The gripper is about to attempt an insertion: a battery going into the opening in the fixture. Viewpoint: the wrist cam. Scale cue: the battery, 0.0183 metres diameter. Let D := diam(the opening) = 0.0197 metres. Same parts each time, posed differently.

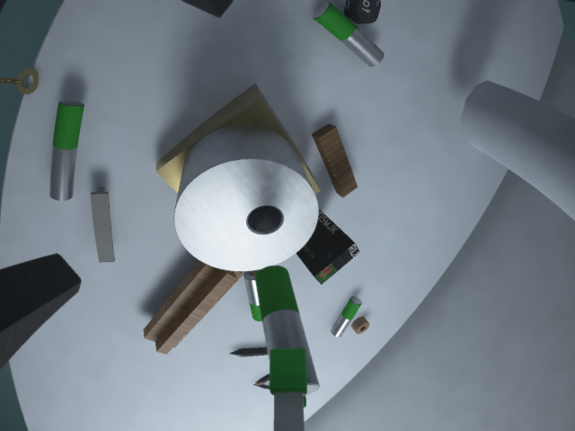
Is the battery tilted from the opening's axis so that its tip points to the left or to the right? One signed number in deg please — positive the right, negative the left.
0

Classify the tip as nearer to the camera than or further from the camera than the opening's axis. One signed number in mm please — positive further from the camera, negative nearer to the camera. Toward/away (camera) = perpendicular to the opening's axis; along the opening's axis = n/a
+15.4

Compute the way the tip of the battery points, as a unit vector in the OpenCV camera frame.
[-0.19, -0.60, 0.78]

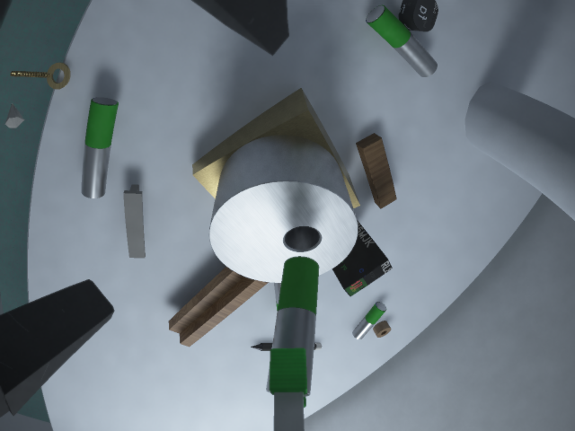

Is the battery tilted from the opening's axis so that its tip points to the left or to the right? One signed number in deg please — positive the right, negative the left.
+10

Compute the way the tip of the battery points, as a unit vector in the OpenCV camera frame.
[0.11, -0.72, 0.68]

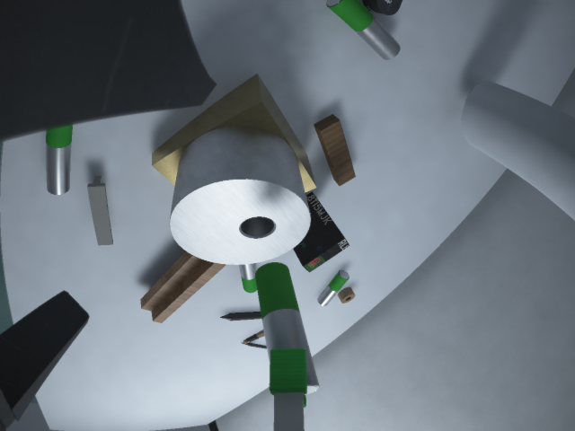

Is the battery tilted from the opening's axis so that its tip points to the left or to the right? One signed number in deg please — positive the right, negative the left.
-3

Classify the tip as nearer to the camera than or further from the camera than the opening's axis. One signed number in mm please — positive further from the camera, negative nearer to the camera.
+0.2

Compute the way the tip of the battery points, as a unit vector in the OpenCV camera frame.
[-0.19, -0.64, 0.74]

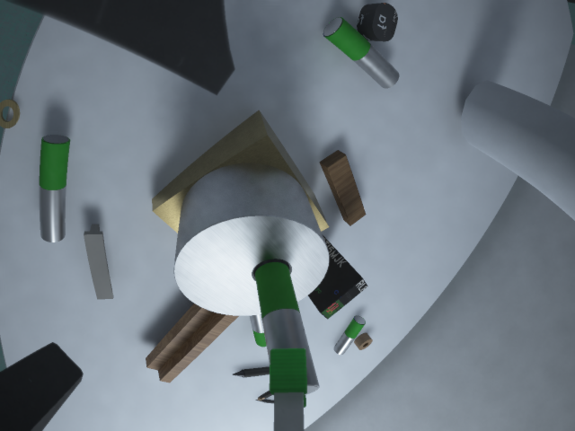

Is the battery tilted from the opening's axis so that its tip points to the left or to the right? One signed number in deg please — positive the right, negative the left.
0

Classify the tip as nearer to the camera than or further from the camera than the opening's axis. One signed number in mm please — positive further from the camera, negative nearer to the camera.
0.0

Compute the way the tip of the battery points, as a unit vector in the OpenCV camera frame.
[-0.19, -0.64, 0.74]

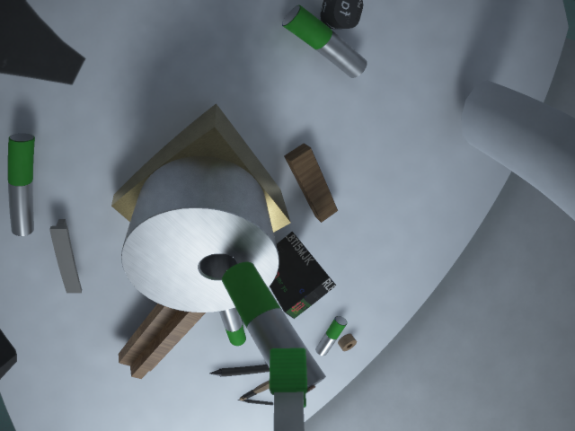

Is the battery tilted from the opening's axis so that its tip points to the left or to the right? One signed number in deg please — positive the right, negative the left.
-20

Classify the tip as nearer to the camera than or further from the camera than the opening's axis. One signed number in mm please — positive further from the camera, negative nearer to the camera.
-1.6

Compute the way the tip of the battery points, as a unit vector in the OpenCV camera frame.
[-0.51, -0.65, 0.56]

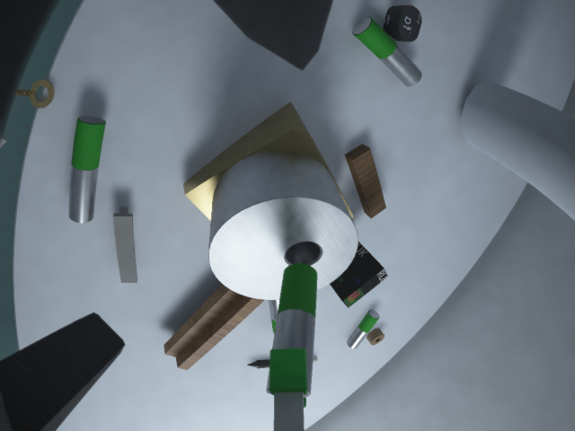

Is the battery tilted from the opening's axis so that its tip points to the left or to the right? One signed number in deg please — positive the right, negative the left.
+14

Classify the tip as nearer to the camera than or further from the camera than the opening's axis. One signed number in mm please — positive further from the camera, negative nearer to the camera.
+2.5

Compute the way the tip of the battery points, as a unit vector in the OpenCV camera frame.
[0.10, -0.63, 0.77]

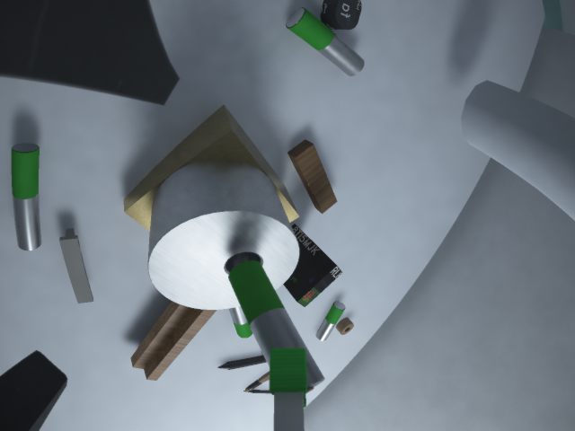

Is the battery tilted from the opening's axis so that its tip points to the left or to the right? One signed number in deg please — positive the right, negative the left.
-10

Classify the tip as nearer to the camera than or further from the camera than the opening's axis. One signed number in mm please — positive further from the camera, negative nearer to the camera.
-5.8

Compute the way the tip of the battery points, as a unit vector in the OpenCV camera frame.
[-0.45, -0.67, 0.60]

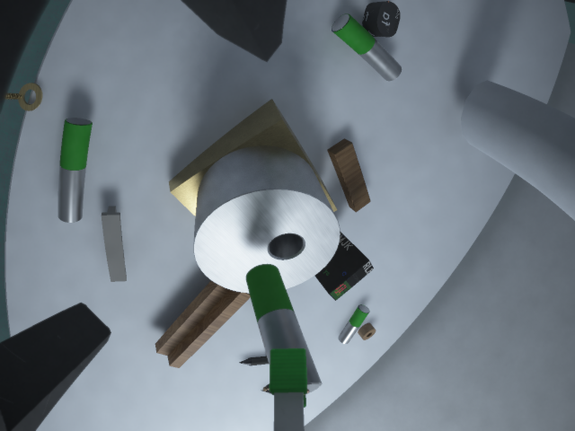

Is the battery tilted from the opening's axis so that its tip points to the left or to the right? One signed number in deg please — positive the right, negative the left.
-6

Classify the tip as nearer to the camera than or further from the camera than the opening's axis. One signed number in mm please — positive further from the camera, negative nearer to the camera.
+1.1

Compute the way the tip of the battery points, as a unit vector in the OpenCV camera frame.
[-0.29, -0.62, 0.73]
